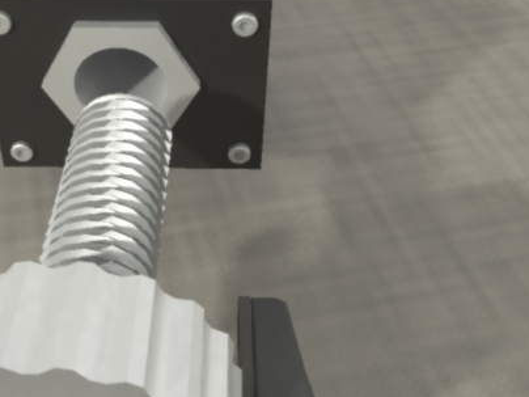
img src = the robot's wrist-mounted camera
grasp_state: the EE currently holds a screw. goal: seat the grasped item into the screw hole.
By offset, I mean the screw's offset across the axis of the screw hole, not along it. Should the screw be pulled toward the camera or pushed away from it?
pushed
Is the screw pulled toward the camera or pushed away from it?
pulled
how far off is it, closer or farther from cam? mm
closer, 3.2 mm
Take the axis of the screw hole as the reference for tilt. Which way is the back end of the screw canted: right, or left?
It's canted left.
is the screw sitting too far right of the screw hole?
yes
